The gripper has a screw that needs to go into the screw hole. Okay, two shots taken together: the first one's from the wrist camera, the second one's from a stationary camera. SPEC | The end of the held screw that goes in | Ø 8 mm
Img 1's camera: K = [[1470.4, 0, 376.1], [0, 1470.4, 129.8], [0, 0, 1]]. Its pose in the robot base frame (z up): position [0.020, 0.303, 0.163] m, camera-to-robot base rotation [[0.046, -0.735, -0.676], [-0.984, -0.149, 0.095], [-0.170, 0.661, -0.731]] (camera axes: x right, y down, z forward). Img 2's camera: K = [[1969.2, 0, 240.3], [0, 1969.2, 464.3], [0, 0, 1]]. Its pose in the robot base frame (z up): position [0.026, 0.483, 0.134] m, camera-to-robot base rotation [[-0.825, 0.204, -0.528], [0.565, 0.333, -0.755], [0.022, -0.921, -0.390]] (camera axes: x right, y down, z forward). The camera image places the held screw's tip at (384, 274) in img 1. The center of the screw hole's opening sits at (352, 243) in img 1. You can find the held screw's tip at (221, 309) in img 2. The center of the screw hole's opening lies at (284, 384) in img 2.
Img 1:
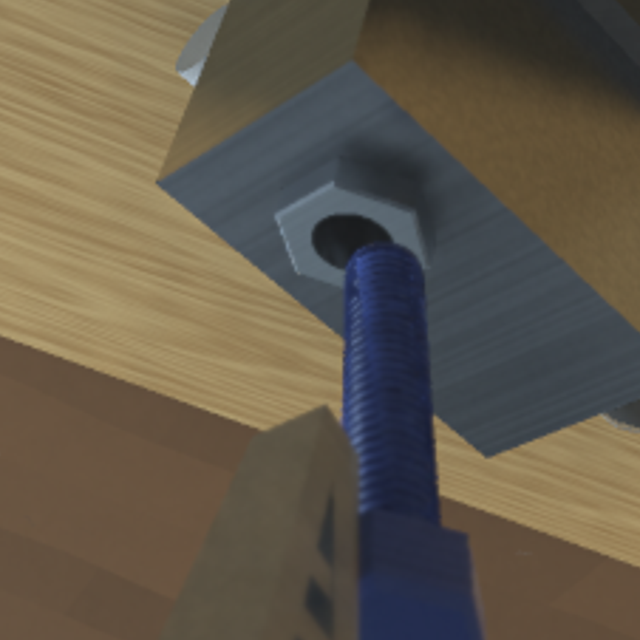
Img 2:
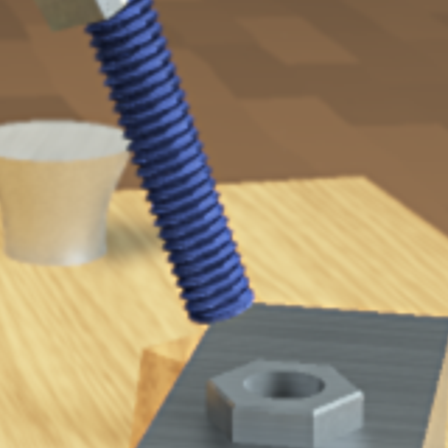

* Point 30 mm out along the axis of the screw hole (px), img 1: (292, 480)
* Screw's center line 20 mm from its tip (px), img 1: (387, 393)
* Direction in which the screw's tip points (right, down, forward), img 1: [-0.01, -0.43, 0.90]
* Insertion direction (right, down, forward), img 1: [0.17, -0.66, 0.73]
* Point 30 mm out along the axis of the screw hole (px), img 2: (293, 116)
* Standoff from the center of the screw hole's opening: 8.4 mm
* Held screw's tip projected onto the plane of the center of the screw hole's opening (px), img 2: (220, 381)
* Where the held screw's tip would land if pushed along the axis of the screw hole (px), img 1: (397, 214)
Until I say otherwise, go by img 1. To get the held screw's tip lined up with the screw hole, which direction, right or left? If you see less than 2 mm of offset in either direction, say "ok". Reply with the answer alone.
Left
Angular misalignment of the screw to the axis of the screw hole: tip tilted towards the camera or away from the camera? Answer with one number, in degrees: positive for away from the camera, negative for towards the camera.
18
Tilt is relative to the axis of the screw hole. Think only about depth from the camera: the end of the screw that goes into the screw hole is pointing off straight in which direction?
Away from the camera
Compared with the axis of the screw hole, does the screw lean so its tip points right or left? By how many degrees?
7° left
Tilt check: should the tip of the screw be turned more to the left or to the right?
right
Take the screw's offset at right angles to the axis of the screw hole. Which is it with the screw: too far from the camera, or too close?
Too close to the camera, 6.0 mm.
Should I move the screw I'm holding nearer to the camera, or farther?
I should move it farther.
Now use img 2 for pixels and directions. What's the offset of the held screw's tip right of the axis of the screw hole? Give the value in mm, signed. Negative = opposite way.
-7.1
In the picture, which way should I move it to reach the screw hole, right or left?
right
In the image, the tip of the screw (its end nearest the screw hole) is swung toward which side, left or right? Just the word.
right
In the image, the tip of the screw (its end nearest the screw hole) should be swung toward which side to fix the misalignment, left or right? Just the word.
left
